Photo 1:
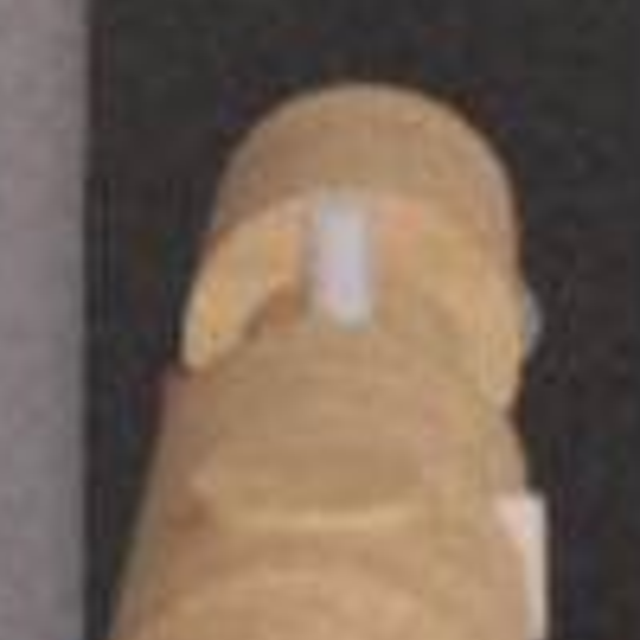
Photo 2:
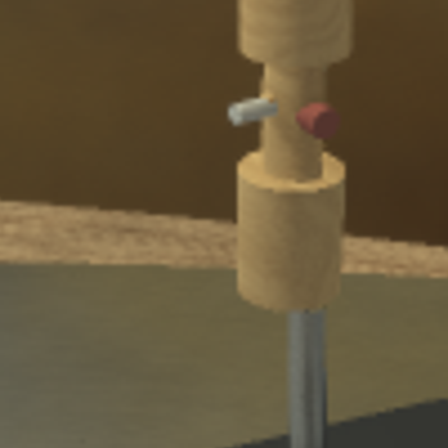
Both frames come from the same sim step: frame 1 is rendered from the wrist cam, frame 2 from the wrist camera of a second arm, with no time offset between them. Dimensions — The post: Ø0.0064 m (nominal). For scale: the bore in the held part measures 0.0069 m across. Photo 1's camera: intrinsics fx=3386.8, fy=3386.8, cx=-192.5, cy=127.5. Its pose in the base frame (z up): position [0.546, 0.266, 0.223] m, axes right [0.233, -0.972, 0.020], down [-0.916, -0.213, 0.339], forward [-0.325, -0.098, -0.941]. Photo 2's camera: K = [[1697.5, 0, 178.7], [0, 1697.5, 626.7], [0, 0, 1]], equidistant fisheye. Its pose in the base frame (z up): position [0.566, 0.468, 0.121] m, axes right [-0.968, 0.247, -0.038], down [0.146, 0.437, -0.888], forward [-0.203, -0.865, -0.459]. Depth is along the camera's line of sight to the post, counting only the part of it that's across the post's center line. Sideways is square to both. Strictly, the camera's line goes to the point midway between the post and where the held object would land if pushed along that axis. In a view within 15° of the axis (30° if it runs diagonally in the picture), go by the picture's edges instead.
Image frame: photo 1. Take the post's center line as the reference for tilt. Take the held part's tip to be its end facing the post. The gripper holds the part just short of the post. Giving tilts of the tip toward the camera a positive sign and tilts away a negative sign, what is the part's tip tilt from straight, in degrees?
-9.4°

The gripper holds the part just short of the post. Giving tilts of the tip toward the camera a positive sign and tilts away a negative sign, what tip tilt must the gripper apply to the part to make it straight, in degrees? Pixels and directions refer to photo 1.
+9.4°

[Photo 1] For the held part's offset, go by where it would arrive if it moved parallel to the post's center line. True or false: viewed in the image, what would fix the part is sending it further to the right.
True

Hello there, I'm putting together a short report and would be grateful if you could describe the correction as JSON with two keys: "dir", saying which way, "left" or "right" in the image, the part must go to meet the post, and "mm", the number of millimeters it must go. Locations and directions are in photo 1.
{"dir": "right", "mm": 3.8}

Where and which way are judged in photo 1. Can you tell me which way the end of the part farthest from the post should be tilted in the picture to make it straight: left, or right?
Right

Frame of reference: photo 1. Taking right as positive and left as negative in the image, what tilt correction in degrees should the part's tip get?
-8.3°

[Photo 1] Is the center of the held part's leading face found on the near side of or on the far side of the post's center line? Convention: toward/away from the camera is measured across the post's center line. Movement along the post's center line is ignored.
near side

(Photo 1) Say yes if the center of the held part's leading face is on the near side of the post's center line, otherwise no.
yes
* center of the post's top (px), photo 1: [486, 324]
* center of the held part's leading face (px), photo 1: [363, 227]
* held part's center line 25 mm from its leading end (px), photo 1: [348, 373]
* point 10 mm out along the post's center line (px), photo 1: [523, 394]
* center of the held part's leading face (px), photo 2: [288, 287]
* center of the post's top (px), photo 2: [306, 306]
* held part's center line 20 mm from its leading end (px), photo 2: [291, 175]
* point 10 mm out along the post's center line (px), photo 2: [305, 249]
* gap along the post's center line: 6.9 mm
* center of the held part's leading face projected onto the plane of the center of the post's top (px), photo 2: [289, 328]
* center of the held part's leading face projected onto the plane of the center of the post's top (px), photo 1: [342, 184]
